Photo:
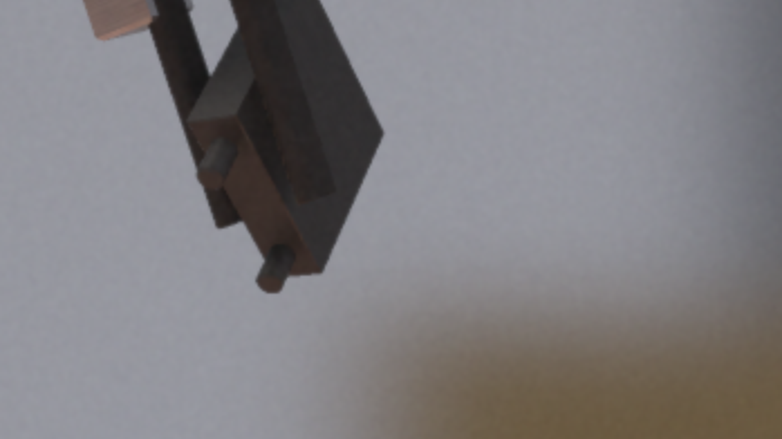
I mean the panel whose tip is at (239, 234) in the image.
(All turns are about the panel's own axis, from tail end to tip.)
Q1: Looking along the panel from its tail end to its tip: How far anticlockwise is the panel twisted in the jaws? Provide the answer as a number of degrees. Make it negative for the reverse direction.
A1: 9
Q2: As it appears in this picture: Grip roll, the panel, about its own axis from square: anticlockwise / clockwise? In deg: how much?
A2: Clockwise, 9°
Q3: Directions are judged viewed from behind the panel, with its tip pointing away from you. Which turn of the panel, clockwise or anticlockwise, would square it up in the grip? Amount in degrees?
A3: Clockwise, 9°
